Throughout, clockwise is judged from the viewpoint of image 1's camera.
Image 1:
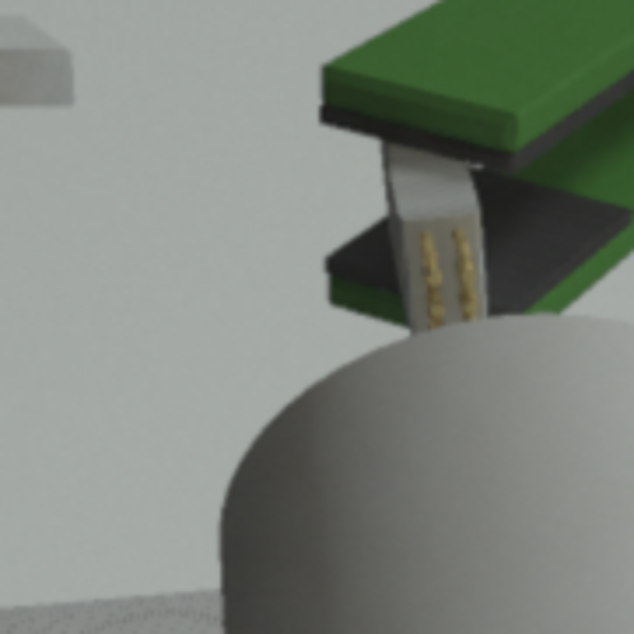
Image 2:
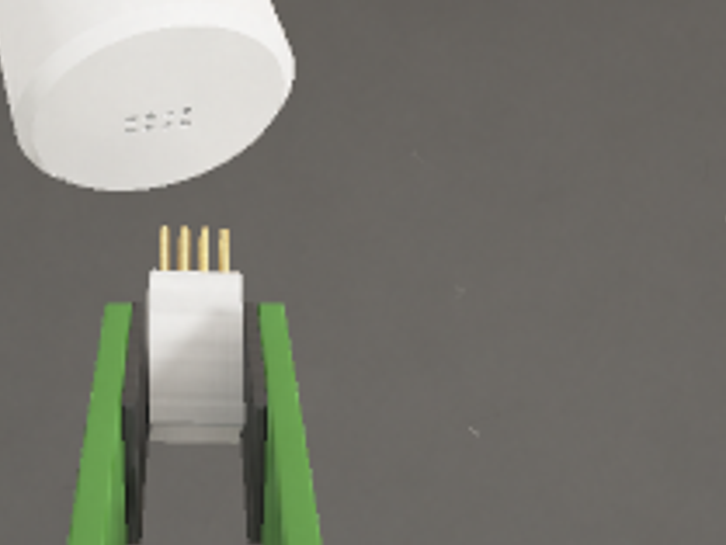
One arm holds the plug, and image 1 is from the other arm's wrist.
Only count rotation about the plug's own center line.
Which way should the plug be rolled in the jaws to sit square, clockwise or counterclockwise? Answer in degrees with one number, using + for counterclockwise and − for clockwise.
-5
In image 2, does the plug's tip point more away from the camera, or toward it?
away
